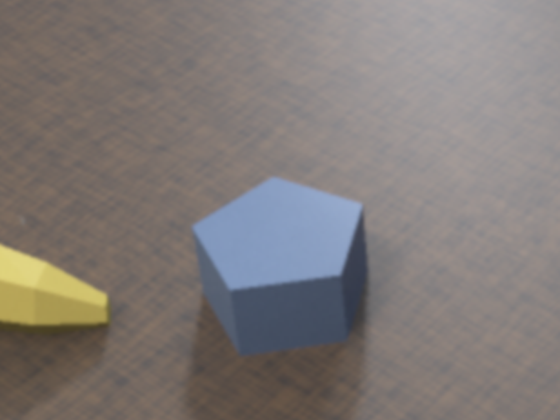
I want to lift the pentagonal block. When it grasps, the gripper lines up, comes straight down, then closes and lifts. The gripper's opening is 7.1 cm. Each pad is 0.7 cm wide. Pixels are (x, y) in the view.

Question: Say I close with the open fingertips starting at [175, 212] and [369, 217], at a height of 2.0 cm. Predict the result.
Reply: A finger catches its edge, and pushes it aside.
